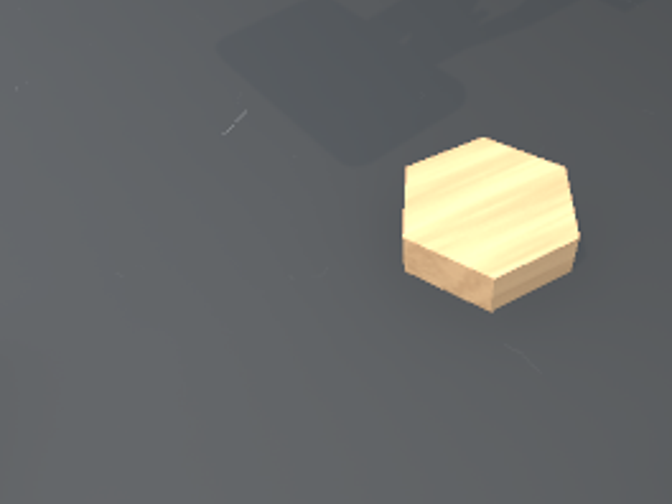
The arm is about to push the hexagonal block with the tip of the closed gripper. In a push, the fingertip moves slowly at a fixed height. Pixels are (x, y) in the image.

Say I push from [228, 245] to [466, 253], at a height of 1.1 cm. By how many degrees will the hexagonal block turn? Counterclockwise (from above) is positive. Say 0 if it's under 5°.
35
